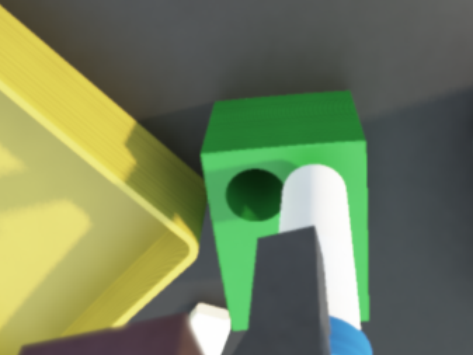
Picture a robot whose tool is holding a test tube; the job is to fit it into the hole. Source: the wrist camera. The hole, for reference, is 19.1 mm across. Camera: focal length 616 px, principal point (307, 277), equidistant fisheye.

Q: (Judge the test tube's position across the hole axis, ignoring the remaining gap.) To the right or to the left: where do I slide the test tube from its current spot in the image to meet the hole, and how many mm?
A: To the left, 18 mm

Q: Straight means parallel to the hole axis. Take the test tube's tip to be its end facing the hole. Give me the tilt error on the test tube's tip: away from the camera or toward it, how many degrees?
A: Away from the camera, 3°

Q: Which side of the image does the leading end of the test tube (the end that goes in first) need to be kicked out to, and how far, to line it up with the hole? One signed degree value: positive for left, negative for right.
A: 3°

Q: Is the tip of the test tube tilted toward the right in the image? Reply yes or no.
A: yes

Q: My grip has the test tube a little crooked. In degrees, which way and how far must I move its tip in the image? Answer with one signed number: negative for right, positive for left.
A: 3°

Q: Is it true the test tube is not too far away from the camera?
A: Yes

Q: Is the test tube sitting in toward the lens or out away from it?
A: in

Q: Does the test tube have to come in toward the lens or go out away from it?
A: out
